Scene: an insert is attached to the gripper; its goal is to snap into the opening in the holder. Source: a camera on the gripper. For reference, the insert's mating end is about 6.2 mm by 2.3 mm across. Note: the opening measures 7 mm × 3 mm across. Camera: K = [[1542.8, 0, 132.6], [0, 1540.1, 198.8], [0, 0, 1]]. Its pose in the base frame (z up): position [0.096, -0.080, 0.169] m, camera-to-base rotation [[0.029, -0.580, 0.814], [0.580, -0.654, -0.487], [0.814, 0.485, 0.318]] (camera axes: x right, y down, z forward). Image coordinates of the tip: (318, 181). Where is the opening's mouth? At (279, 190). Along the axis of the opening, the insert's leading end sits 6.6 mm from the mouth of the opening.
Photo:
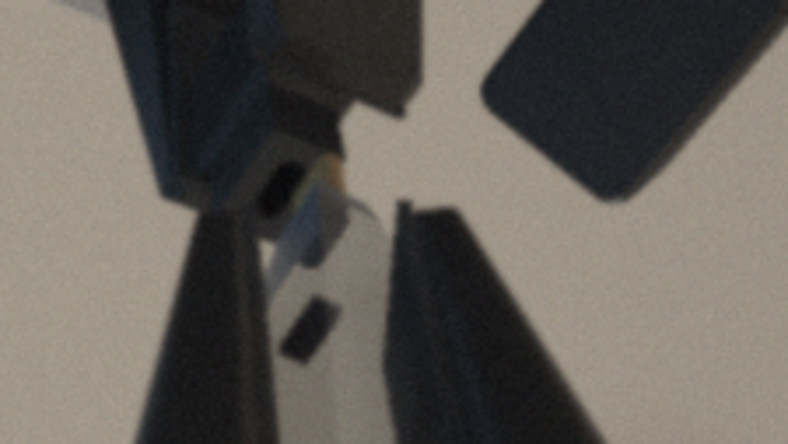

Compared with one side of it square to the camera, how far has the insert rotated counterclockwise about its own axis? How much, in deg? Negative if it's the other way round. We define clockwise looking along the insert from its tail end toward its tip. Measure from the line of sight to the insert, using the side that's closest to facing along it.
-34
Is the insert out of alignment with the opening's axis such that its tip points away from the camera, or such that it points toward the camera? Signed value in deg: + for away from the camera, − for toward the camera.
+8
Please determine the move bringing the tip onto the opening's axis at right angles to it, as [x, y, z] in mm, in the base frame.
[0.0, -6.2, 1.2]
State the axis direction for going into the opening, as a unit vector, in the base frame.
[1.00, 0.00, -0.03]
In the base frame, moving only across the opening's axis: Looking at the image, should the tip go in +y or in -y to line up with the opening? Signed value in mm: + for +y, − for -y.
-6.2
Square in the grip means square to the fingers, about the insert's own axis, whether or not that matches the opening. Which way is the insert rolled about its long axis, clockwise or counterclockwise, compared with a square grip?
Clockwise
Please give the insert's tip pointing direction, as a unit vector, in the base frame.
[0.99, -0.07, 0.09]
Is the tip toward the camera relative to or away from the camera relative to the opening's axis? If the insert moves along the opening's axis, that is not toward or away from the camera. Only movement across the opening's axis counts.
Toward
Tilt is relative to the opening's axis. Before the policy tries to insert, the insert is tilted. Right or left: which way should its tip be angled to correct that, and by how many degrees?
Left, 2 degrees
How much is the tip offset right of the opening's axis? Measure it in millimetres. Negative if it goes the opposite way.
+3.5
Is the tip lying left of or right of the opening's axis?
Right
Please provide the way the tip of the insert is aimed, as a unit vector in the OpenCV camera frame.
[0.07, -0.49, 0.87]
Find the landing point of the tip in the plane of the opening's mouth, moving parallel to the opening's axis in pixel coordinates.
(311, 138)
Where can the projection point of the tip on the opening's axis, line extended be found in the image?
(284, 234)
